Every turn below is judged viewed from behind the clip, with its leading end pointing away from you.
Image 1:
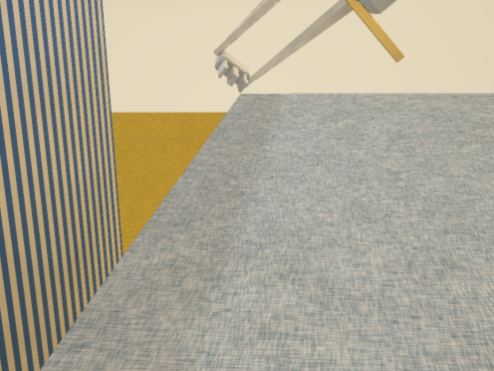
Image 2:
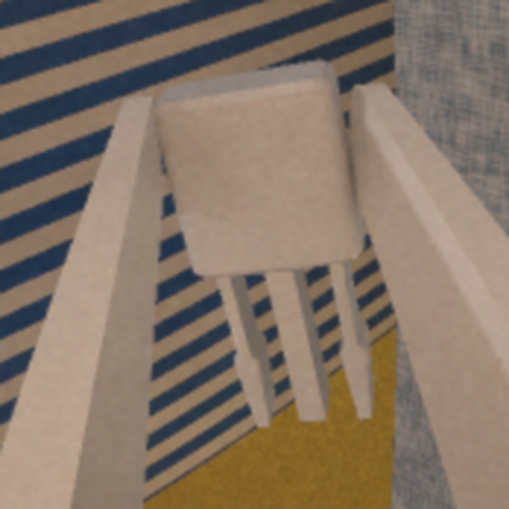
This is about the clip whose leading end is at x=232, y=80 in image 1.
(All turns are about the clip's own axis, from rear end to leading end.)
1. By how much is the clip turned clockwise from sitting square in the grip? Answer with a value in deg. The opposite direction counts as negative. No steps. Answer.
12.3
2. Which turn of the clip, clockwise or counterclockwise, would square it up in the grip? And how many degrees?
Counterclockwise, 12.3°
